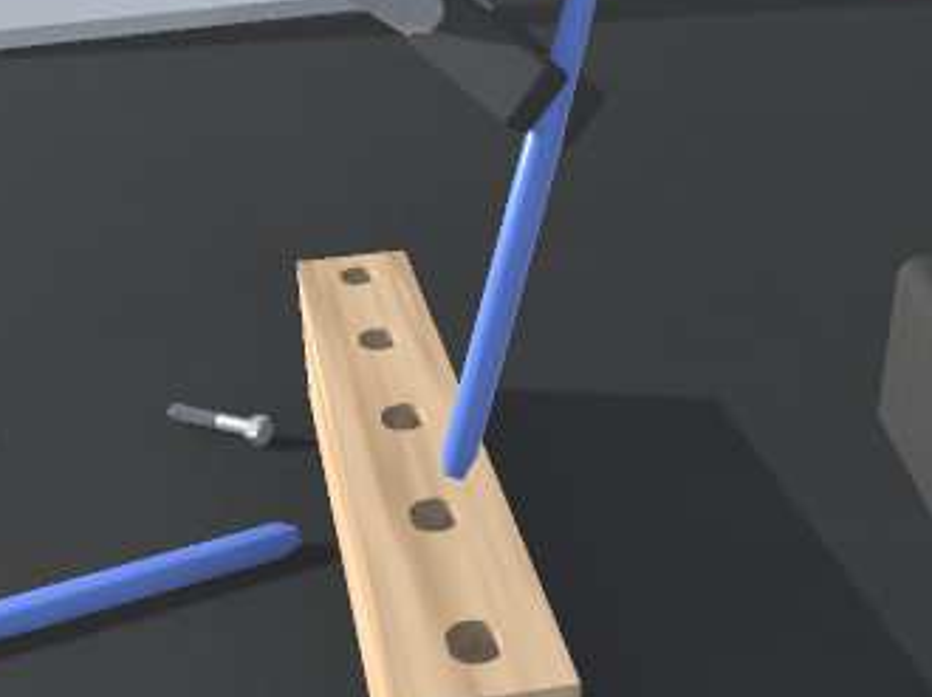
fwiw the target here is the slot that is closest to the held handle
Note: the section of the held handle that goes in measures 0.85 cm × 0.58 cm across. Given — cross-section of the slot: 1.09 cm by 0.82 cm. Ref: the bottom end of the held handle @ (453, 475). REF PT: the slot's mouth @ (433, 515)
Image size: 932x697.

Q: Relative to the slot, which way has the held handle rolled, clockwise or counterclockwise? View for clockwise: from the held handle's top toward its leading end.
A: clockwise

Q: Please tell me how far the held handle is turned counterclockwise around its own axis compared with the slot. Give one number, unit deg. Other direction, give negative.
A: -21

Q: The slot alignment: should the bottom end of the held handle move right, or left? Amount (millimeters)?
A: left, 3.8 mm

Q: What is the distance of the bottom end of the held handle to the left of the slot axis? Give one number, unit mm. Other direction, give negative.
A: -3.8

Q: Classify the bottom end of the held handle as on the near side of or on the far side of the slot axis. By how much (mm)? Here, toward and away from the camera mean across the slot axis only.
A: far side, 0.6 mm

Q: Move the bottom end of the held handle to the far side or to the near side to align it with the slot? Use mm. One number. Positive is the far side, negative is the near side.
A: -0.6

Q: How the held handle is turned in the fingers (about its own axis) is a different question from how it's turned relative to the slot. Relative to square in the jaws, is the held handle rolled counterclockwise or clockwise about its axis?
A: counterclockwise

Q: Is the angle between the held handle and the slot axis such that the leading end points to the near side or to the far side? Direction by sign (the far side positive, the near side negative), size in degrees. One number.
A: -20

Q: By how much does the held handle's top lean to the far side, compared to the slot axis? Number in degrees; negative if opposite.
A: +20

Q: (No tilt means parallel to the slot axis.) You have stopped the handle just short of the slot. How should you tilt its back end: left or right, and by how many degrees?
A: Left, 18°

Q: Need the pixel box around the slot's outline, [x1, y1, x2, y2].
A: [408, 498, 458, 532]

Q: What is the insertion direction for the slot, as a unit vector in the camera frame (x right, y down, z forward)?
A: [0.04, 0.90, 0.43]

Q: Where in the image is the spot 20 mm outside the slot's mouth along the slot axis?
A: (427, 412)

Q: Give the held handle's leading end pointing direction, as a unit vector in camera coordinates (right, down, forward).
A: [-0.26, 0.96, 0.09]

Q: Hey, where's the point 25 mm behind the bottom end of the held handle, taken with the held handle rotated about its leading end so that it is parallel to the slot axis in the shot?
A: (447, 343)

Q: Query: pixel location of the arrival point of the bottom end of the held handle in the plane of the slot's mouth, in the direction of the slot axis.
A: (455, 511)
